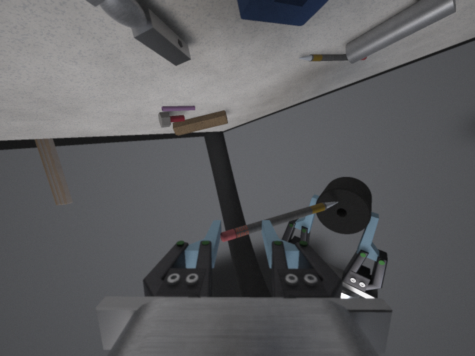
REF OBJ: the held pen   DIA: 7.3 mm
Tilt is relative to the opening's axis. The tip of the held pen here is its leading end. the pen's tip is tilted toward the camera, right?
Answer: yes
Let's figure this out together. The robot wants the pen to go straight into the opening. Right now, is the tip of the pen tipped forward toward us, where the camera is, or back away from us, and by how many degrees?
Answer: Forward toward us, 13 degrees.
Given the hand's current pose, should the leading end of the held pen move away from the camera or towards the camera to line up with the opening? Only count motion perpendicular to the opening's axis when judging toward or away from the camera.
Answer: Away
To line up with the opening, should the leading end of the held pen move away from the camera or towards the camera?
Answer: Away
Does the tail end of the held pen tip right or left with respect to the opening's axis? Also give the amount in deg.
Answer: 32° left
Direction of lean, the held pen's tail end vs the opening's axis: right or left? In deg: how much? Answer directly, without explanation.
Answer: 32° left
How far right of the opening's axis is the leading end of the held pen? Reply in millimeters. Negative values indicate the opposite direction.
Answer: -6.0
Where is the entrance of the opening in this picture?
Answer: (341, 212)
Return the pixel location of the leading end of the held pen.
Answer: (338, 201)
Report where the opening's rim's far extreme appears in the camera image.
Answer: (340, 216)
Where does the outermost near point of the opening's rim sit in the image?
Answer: (343, 208)
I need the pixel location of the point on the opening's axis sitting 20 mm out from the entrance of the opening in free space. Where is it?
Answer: (338, 221)
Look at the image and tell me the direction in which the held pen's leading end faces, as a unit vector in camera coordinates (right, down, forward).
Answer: [0.93, -0.19, 0.32]
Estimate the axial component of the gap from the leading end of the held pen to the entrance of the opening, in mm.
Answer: 0.4
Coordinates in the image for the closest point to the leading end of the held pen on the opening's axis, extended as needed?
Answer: (341, 212)
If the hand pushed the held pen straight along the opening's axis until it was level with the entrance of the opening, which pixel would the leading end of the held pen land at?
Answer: (338, 201)
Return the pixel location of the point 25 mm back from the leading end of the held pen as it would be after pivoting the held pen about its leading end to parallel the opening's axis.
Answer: (333, 211)
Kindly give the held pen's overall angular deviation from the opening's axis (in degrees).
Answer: 35
